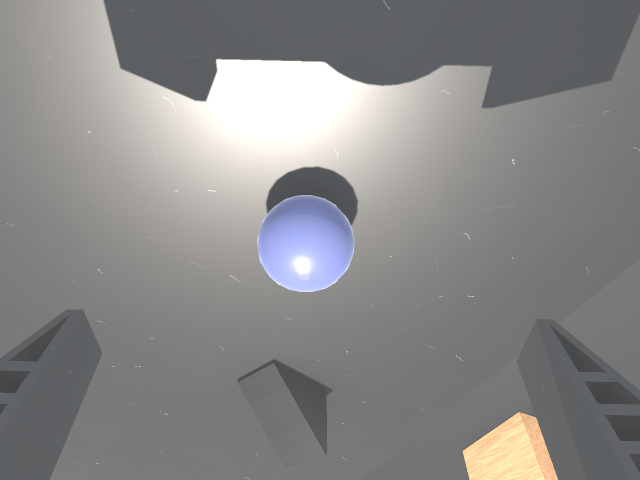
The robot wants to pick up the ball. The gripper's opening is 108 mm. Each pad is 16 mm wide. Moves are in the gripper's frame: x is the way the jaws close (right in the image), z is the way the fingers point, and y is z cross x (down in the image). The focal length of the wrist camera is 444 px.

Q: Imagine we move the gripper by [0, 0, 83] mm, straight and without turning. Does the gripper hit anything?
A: No.

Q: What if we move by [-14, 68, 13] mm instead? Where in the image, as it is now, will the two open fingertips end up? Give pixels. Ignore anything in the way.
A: [125, 425] and [419, 431]
